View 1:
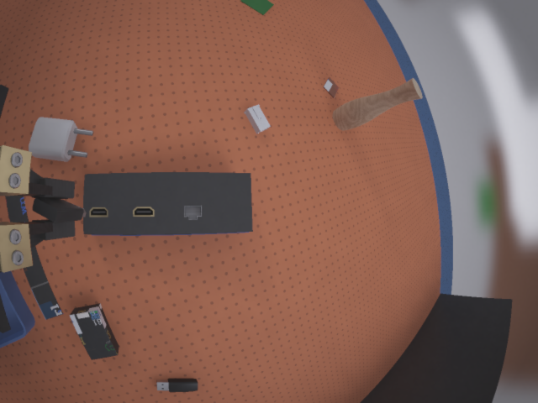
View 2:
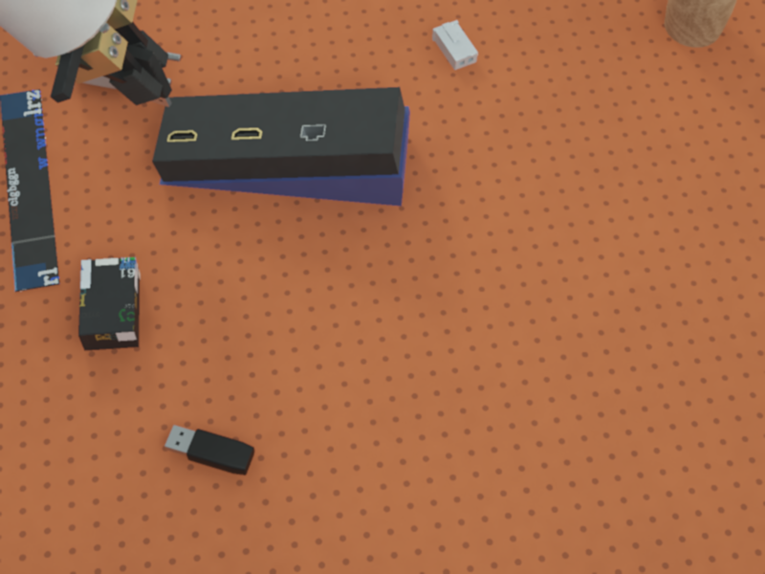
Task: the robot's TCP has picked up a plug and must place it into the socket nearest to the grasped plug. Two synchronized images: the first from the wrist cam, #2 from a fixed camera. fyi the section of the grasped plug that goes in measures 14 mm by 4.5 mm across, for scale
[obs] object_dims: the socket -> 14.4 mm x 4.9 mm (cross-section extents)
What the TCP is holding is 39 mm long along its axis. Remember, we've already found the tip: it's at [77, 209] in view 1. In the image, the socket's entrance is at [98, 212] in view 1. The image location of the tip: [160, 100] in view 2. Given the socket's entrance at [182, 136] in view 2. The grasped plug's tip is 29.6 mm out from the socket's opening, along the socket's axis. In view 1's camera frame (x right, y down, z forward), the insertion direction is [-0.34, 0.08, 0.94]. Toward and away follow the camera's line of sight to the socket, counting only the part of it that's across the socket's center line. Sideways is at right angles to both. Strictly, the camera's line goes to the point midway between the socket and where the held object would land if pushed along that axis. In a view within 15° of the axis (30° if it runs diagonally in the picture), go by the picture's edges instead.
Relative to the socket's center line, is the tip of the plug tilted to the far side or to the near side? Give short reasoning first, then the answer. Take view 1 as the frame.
If it were straight, the plug would be seen about 30° from end-on
It's seen about 27° from end-on
Its back end leans 30 - 27 = 3° to the near side, so its tip points to the far side
So: far side
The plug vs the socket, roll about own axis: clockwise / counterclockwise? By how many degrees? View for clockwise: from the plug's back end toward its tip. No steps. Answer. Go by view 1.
20 degrees clockwise
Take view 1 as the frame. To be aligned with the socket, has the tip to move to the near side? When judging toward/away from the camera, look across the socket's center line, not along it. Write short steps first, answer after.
View 1: tip at [77, 209], socket at [98, 212]
View 2: tip at [160, 100], socket at [182, 136]
Let g be the gap along the axis, d the offset away from view 1's camera, and s the offset downward in view 1
s ≈ -0.1 mm
In view 1 it looks 14.8 mm out along the axis: 0.41 g + 0.91 d = 14.8
In view 2 it looks 21.6 mm out along the axis: 0.69 g + 0.42 d - 0.6 s = 21.6
Solving: g = 29.4 mm, d = 3.0 mm
So: yes
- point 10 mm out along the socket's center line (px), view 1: [93, 211]
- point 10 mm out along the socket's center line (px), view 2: [176, 124]
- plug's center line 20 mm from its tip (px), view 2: [148, 76]
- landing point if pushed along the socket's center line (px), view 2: [177, 135]
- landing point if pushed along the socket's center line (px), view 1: [95, 211]
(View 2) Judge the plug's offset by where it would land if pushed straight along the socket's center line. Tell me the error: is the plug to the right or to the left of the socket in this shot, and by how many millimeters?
To the left, 2.2 millimeters
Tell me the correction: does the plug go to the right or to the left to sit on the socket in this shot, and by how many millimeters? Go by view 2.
To the right, 2.2 millimeters
